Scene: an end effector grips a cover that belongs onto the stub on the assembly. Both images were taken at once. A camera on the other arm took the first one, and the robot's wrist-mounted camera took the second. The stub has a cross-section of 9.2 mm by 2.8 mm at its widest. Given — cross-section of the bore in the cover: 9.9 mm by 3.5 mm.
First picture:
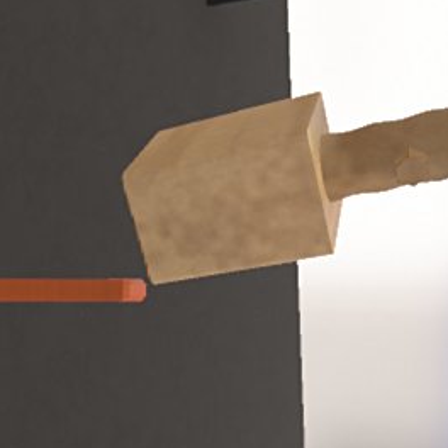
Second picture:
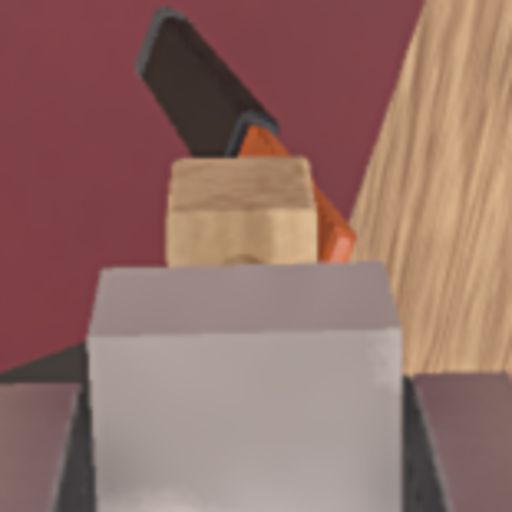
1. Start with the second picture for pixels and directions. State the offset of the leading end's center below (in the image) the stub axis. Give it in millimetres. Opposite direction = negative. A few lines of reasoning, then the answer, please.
Leading end at [242, 252], stub at [331, 271]
Gap along the axis ≈ 2.1 mm
Pushed straight on, it lands at [238, 246]
Its miss has a component of 30.7 px toward the top of the picture
Scale that way ≈ 9.13 px/mm
Offset = 30.7 / 9.13 = 3.4 mm
Answer: -3.4

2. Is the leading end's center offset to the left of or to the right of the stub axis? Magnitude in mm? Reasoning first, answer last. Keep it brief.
Leading end at [242, 252], stub at [331, 271]
Gap along the axis ≈ 2.1 mm
Pushed straight on, it lands at [238, 246]
Its miss has a component of 93.3 px to the left
Scale that way ≈ 9.38 px/mm
Offset = 93.3 / 9.38 = 9.9 mm
Answer: 9.9 mm left

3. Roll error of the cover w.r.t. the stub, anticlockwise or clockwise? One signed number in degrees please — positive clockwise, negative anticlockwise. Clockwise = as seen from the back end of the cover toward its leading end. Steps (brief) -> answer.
Across its leading end, its midline runs from [175, 254] to [309, 250]
Matched to the stub, that would run from [179, 228] to [304, 275]
So it's rolled about 23° anticlockwise
Answer: -23

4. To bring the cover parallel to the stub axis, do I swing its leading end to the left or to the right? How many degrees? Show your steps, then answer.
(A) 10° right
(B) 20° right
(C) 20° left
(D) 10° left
Leading end at [242, 252]
50 mm back along its center line: [247, 445]
If it were straight, that would be at [358, 438]
The difference has a component of 108.6 px to the left
At about 12.68 px/mm, that's 108.6 / 12.68 = 8.6 mm
Its back end leans asin(8.6 / 50) = 10° that way, so its leading end points to the right
Answer: D
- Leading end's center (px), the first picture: [154, 204]
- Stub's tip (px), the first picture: [138, 290]
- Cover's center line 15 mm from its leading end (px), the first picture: [282, 177]
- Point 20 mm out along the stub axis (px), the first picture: [312, 290]
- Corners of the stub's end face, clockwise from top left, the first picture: [129, 281], [146, 282], [146, 298], [129, 298]
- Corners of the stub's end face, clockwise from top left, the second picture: [337, 232], [355, 238], [325, 310], [308, 305]
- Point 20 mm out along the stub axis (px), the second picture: [378, 334]
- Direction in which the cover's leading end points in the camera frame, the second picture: [-0.01, -0.33, 0.94]
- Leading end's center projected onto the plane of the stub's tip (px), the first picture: [137, 205]

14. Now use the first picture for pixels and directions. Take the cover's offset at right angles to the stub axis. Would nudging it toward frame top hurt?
Yes

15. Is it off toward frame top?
Yes
